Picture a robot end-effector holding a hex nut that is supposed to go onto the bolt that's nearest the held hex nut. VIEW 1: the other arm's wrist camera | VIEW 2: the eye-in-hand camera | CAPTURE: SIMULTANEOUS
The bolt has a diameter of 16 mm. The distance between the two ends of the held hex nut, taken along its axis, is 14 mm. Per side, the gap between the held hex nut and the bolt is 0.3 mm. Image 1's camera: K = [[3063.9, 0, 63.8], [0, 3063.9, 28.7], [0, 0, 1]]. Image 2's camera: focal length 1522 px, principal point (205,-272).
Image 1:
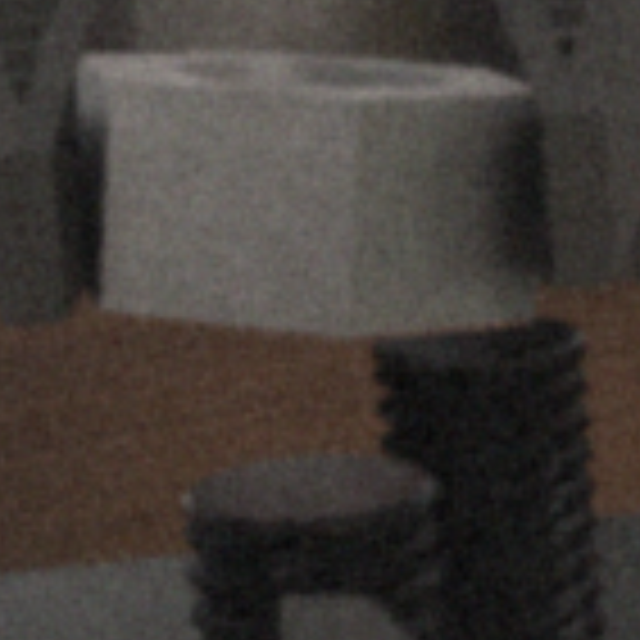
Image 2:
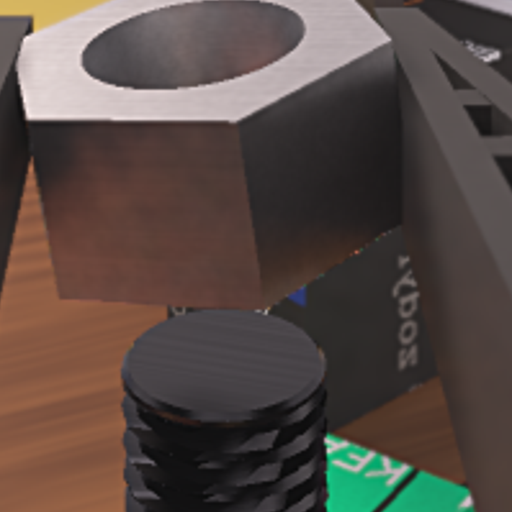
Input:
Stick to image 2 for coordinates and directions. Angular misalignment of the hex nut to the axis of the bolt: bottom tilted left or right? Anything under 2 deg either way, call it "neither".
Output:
right
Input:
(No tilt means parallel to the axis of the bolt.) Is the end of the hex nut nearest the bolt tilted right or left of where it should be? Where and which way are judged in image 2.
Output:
right
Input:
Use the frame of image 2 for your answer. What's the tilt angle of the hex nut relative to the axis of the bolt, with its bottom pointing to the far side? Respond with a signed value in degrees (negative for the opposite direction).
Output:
3
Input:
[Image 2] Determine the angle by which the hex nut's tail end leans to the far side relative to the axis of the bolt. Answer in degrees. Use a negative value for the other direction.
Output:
-3
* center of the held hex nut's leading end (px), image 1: (294,298)
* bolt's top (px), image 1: (307,485)
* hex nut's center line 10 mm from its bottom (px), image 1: (302,133)
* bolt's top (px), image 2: (223,357)
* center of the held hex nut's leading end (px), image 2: (219,211)
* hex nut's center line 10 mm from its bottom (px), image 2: (200,87)
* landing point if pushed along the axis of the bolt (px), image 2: (221,357)
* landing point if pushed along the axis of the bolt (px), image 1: (309,485)
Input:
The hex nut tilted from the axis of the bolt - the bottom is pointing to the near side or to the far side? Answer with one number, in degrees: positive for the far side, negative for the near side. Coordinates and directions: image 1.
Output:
-2
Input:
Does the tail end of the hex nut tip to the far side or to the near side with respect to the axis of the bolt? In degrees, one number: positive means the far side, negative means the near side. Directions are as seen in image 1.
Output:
2
